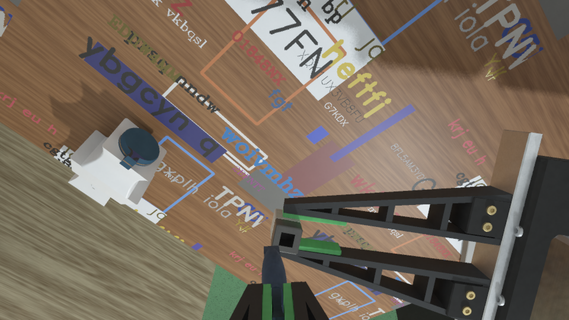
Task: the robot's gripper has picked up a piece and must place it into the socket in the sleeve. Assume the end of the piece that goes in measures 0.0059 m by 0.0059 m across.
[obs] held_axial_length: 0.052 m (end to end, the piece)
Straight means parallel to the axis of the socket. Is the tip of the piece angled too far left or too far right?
Too far left
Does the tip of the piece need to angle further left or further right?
Further right
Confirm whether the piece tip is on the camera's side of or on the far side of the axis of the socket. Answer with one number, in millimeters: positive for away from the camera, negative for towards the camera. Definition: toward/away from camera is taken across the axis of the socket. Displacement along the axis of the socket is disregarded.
-1.9
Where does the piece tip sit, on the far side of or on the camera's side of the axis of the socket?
camera's side
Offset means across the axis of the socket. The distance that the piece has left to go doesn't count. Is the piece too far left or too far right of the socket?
left
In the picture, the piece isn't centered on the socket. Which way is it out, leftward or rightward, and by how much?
Leftward, 6.8 mm
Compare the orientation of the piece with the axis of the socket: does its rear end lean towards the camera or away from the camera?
towards
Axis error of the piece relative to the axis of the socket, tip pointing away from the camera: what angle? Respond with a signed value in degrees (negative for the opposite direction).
+2.3
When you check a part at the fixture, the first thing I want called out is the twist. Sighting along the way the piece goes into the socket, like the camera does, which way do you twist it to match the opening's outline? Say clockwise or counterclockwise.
clockwise
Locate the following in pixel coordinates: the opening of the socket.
(286, 240)
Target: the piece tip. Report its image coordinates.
(271, 252)
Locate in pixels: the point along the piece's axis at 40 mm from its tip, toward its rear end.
(276, 308)
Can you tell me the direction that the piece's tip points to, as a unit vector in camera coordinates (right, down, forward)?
[-0.07, -0.13, 0.99]
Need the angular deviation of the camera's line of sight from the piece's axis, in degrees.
22.2°
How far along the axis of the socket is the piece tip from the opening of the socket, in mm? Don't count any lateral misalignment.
15.7 mm
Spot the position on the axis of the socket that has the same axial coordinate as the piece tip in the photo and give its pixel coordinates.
(289, 255)
